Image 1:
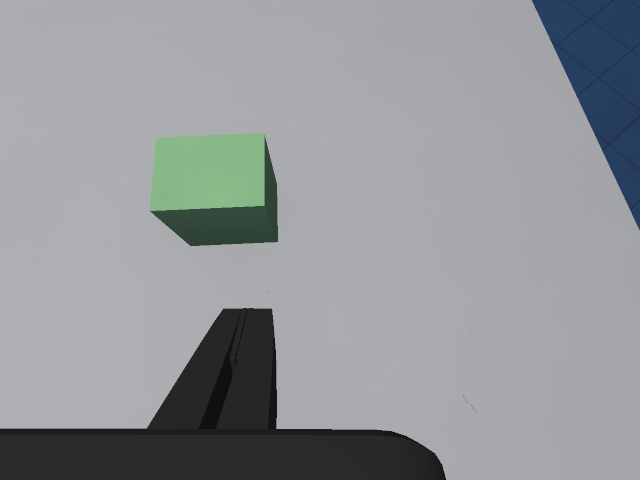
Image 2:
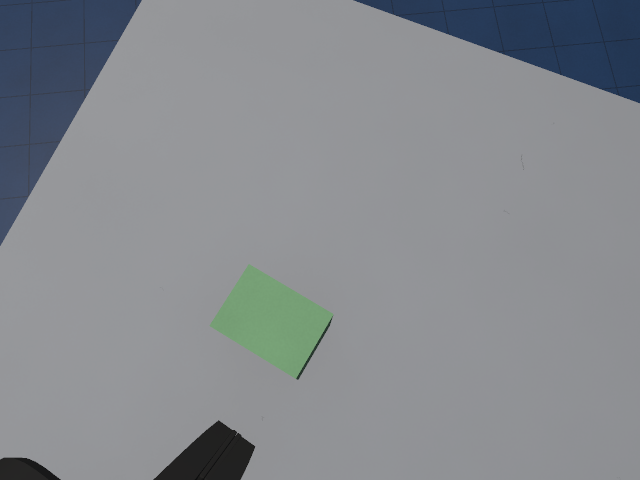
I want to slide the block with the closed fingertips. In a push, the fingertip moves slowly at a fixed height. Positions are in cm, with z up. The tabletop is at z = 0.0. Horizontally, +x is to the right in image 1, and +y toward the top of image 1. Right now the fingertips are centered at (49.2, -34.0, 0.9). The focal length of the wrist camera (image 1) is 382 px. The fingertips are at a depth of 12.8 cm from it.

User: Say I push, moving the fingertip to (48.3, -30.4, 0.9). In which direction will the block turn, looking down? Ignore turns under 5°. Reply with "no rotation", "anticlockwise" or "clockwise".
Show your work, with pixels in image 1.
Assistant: The push goes from (249, 320) to (230, 217).
In image 1, it goes mostly up.
The center of mass is at (223, 195). Projected to the push's height, it's at (229, 205).
The push's line passes through the center of mass.
Pushing up, through the center of mass, slides it with almost no turn.
Answer: no rotation

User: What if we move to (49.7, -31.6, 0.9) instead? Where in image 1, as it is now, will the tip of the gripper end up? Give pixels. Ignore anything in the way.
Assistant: (268, 251)

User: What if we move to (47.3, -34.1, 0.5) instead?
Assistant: (198, 322)
